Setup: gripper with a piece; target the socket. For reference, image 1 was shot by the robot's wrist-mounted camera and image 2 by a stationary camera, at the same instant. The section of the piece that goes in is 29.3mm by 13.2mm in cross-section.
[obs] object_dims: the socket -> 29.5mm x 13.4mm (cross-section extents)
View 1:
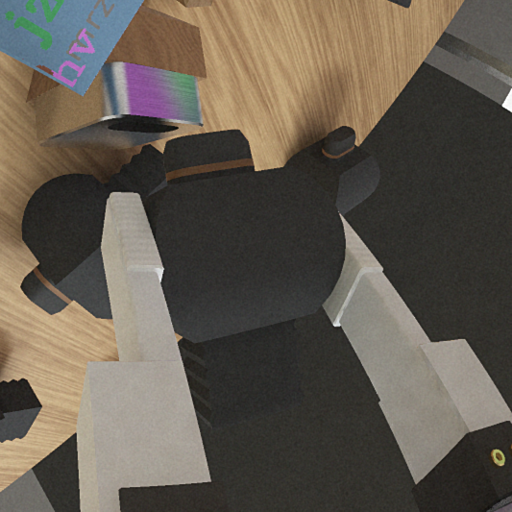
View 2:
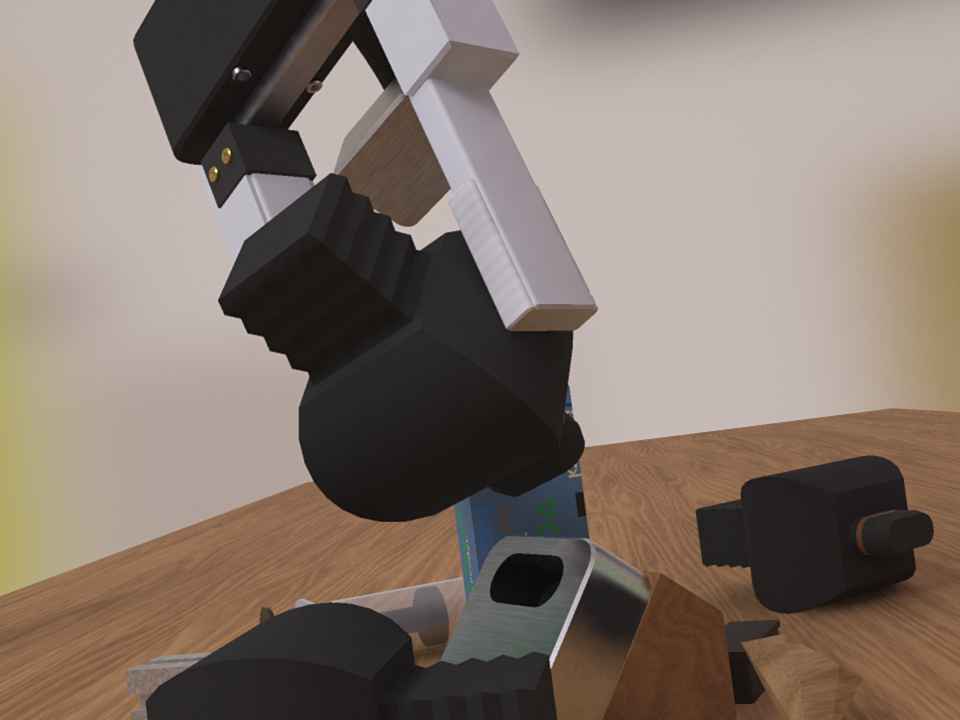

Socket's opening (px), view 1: [144, 127]
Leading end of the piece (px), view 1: [203, 136]
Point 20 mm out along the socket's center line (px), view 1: [149, 183]
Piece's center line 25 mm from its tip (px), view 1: [219, 215]
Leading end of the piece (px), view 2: [545, 466]
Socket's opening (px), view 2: [525, 579]
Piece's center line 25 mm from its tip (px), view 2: [475, 406]
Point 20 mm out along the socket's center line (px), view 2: [461, 540]
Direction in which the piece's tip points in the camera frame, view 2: [0.68, 0.59, 0.42]
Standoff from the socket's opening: 8.0 mm
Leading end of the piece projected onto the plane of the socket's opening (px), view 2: [569, 482]
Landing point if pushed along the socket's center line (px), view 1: [200, 111]
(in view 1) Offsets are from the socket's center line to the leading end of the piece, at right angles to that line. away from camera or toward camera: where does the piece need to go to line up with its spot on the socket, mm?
away from camera, 17.5 mm
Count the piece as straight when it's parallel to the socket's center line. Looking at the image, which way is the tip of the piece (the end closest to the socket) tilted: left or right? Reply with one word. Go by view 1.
left
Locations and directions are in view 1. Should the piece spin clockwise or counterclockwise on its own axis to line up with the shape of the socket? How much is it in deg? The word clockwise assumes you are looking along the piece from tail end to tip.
29° clockwise
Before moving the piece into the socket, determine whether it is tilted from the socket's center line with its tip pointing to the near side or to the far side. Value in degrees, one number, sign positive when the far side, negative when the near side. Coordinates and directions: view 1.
1
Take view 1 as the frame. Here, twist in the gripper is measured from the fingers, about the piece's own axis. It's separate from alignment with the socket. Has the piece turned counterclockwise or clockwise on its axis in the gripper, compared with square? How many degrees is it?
1° counterclockwise
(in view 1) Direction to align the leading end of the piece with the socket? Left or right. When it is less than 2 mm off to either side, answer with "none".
Left
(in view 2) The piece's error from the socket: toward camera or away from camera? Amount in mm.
Away from camera, 6.4 mm.
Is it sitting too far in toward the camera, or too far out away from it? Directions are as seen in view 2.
Too far out away from it
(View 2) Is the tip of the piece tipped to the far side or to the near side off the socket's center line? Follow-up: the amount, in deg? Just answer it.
2° to the far side
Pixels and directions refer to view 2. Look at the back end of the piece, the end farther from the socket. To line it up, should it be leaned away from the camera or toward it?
Away
